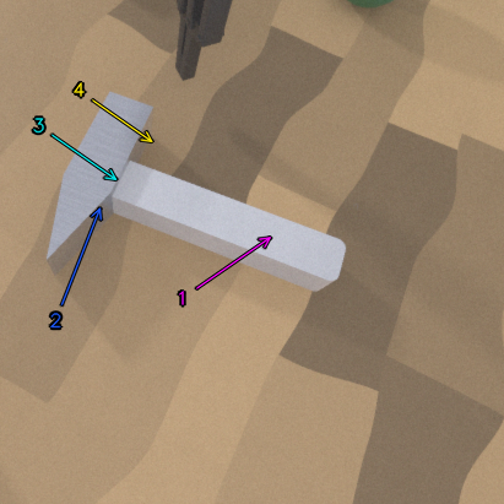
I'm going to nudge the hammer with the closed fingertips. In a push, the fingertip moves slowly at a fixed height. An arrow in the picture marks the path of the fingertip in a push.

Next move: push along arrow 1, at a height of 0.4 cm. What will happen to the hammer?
It slides, and turns counterclockwise by about 15° (seen from above).
